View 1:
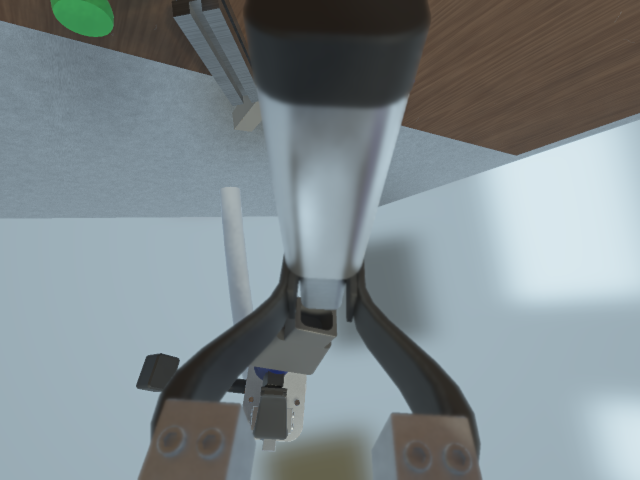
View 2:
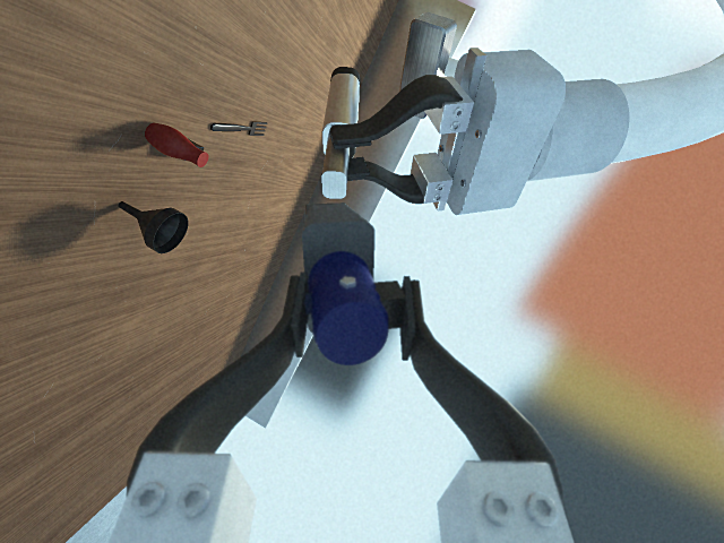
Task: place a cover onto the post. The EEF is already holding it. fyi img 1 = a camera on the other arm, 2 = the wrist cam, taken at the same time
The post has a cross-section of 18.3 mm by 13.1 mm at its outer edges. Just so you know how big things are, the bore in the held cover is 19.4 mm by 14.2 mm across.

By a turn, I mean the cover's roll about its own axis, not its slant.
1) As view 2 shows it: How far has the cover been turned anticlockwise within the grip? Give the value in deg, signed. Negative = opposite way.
2
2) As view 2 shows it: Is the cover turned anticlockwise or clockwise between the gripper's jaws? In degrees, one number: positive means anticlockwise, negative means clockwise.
2
